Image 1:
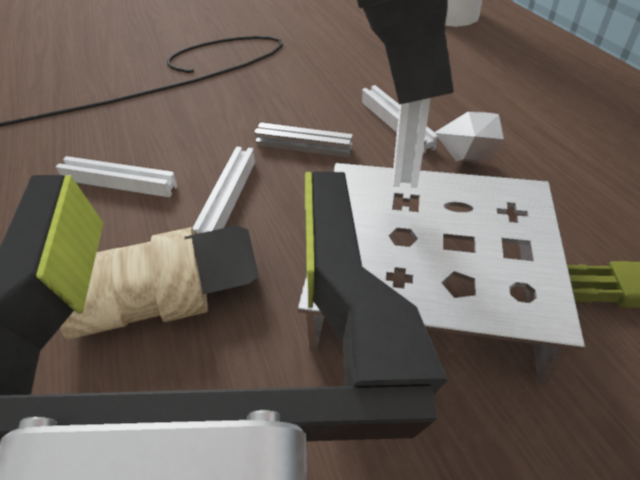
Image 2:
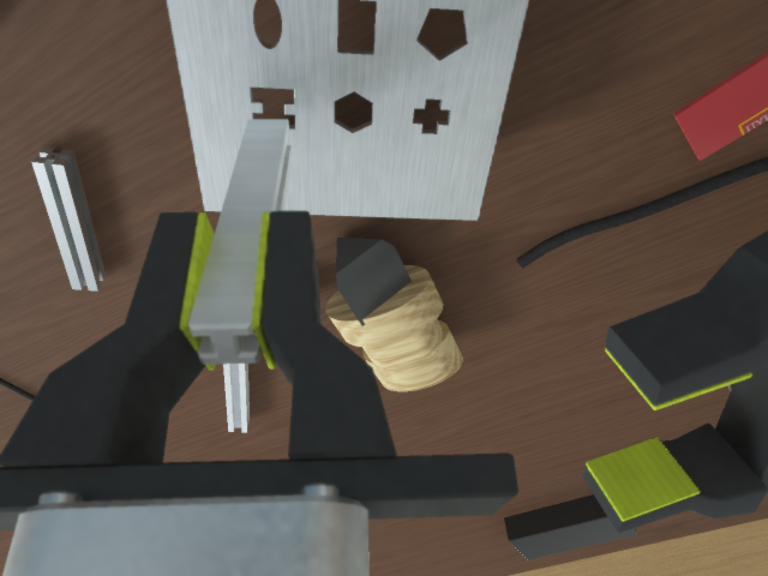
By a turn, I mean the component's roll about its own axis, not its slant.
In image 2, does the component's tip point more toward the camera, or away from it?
Away

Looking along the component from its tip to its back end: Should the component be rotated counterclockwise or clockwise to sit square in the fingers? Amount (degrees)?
0 deg

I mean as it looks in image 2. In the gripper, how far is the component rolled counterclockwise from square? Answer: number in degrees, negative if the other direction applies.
0

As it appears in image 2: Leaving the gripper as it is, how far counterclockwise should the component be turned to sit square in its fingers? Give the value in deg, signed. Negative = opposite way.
0
